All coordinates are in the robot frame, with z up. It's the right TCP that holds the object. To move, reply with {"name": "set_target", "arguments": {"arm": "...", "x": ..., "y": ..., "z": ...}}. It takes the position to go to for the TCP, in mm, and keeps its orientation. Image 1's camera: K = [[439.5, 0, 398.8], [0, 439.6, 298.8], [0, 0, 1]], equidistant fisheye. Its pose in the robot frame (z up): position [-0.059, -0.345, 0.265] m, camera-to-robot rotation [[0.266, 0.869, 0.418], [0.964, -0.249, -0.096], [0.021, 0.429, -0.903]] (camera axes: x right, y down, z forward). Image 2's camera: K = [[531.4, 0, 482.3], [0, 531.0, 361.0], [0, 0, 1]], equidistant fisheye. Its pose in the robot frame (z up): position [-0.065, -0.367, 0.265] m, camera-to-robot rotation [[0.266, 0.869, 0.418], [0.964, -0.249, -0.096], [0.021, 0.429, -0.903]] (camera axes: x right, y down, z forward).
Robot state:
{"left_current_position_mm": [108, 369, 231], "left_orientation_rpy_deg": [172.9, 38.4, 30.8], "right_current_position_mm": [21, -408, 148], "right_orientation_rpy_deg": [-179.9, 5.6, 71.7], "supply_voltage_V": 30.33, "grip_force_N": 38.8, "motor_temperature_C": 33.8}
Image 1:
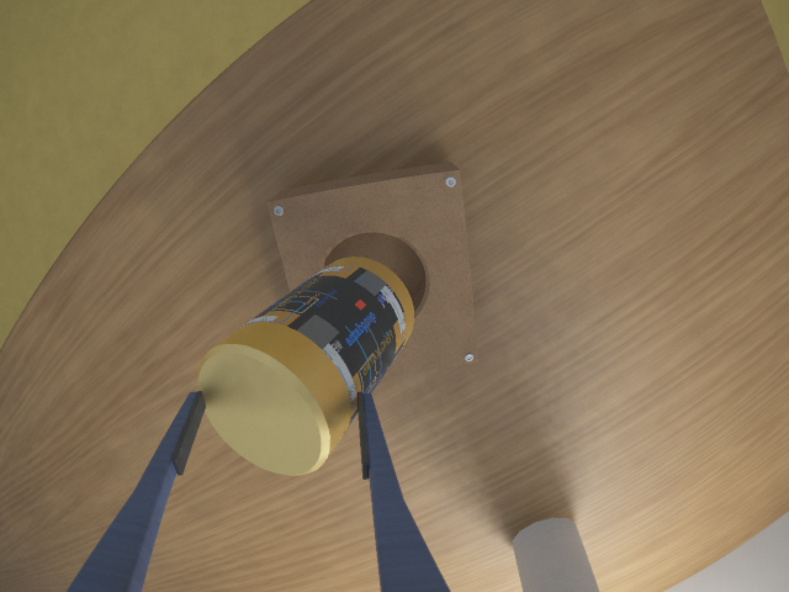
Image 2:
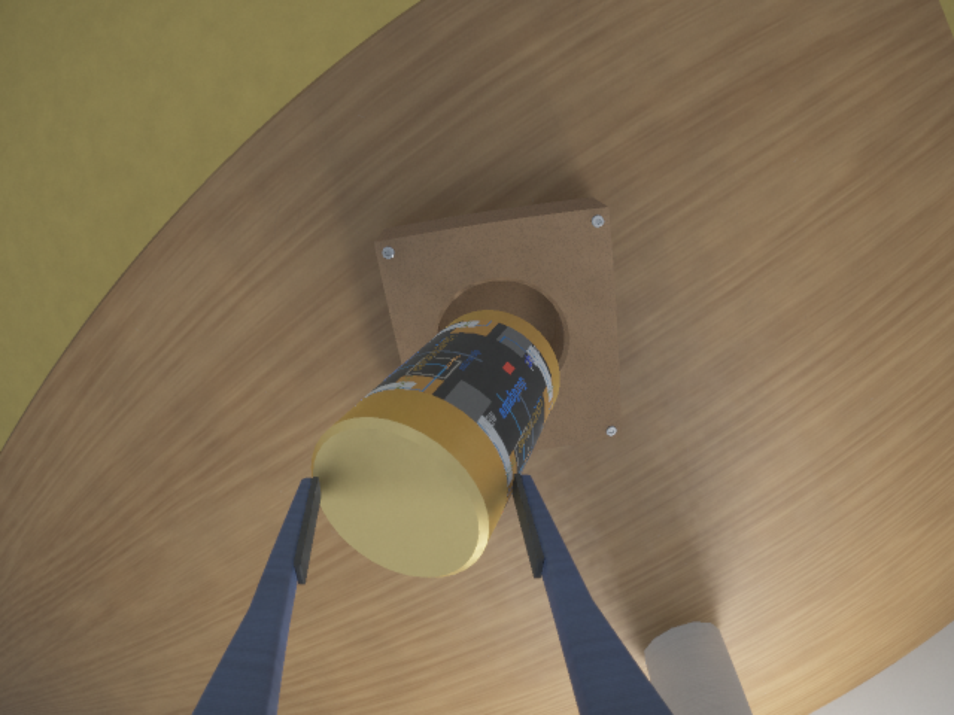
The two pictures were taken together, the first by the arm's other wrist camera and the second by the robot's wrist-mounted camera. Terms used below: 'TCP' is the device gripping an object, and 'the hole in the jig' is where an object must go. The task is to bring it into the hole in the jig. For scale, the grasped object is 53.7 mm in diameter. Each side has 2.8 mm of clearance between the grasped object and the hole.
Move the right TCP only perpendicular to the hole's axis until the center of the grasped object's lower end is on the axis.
{"name": "set_target", "arguments": {"arm": "right", "x": 23, "y": -405, "z": 148}}

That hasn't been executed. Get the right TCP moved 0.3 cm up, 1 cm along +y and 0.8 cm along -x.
{"name": "set_target", "arguments": {"arm": "right", "x": 13, "y": -398, "z": 151}}
